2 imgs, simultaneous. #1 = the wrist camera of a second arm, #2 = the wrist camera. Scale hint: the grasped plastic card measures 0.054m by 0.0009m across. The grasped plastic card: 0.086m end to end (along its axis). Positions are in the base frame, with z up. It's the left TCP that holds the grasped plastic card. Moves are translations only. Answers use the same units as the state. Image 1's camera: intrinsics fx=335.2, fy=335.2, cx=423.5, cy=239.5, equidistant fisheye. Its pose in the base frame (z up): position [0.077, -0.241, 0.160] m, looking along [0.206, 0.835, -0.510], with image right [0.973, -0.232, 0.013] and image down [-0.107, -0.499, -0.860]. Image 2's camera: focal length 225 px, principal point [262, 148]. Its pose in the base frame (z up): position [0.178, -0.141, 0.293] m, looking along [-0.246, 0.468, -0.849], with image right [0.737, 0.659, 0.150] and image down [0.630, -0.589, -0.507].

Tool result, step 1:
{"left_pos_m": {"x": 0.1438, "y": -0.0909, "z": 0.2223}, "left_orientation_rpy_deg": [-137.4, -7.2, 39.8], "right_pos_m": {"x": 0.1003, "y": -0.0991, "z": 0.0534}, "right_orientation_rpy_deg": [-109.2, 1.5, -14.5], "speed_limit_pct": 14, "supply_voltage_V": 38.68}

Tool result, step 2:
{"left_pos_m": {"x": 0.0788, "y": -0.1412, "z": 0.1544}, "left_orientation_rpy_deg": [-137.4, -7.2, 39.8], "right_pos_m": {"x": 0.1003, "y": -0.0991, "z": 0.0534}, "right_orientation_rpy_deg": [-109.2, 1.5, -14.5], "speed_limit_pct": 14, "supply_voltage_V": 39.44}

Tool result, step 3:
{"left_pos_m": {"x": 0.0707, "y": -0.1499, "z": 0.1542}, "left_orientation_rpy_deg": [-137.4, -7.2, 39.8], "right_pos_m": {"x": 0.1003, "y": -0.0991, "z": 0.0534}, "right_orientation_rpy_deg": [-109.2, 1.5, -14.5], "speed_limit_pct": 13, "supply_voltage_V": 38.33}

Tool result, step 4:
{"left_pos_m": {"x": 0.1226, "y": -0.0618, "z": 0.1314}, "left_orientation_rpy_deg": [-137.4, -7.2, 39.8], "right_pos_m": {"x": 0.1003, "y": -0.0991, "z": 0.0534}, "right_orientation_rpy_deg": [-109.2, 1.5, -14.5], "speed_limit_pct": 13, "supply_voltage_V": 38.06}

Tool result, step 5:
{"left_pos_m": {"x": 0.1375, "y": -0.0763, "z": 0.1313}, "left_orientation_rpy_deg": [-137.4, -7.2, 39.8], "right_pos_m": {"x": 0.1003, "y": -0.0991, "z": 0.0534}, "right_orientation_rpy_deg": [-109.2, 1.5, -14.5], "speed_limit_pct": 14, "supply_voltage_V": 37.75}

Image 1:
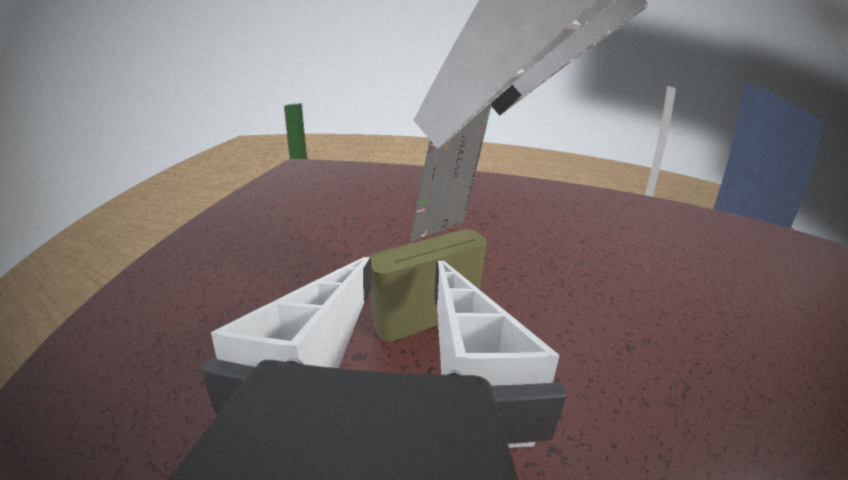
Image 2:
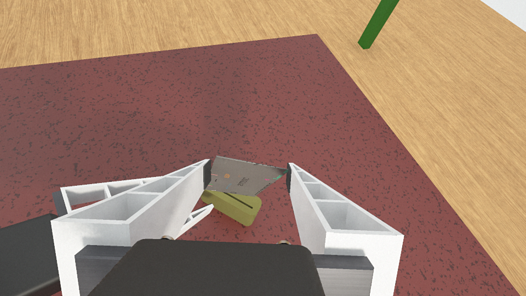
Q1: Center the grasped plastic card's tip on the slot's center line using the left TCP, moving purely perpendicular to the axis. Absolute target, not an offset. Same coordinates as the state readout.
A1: {"x": 0.1370, "y": -0.0741, "z": 0.1313}

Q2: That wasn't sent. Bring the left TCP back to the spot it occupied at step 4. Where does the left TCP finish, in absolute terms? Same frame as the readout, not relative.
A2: {"x": 0.1226, "y": -0.0618, "z": 0.1314}
